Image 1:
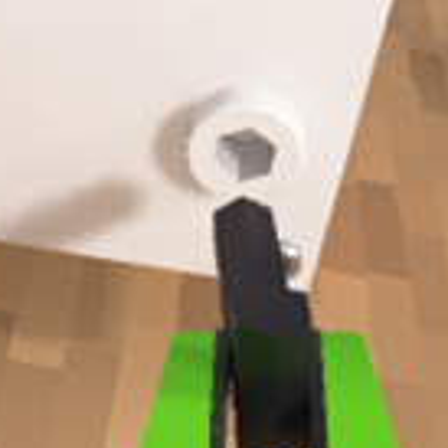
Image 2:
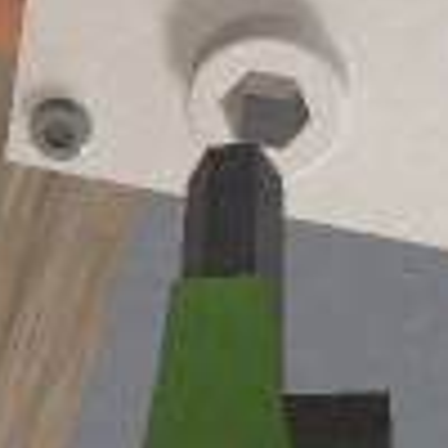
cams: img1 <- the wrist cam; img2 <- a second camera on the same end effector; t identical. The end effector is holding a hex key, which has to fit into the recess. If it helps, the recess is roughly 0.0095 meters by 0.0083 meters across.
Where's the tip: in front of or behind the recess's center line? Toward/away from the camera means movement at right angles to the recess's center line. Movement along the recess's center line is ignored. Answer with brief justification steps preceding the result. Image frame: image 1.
Image 1: tip at [242, 222], recess at [244, 155]
Image 2: tip at [235, 175], recess at [265, 110]
Let g be the gap along the axis, d the offset away from image 1's camera, and s the offset to the right in image 1
s ≈ 0.0 mm
In image 1 it looks 8.6 mm out along the axis: 0.56 g + 0.83 d = 8.6
In image 2 it looks -1.7 mm across the axis (right is positive): -0.99 d + 0.16 s = -1.7
Solving: g = 12.8 mm, d = 1.7 mm
So: behind
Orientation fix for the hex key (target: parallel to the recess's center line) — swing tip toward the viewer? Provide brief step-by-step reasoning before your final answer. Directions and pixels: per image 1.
Tip at [242, 222]
30 mm back along its center line: [266, 373]
If it were straight, that would be at [237, 390]
The difference has a component of 16.9 px toward the viewer
At about 6.88 px/mm, that's 16.9 / 6.88 = 2.5 mm
Its back end leans asin(2.5 / 30) = 5° that way, so its tip points away from the viewer
So: yes
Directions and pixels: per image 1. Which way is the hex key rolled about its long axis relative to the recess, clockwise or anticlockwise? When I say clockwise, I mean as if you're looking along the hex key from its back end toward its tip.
anticlockwise
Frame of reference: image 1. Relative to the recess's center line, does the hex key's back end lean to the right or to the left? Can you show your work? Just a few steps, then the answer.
Tip at [242, 222]
30 mm back along its center line: [266, 373]
If it were straight, that would be at [237, 390]
The difference has a component of 28.3 px to the right
At about 9.25 px/mm, that's 28.3 / 9.25 = 3.1 mm
Its back end leans asin(3.1 / 30) = 6° that way, so its tip points to the left
So: right
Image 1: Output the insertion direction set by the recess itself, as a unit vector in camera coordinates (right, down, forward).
[0.00, -0.49, 0.87]
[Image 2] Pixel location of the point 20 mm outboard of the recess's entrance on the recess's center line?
[246, 216]
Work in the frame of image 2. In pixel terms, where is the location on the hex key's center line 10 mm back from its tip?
[233, 242]
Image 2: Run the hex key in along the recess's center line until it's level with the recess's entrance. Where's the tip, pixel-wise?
[248, 109]
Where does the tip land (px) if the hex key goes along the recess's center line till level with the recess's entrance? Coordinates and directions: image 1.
[244, 165]
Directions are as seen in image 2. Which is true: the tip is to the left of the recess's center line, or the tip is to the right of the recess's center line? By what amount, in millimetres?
left, 1.7 mm
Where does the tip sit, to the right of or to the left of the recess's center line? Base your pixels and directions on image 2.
left
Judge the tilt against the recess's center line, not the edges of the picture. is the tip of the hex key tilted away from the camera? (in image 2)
no
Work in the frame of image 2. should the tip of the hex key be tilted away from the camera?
yes
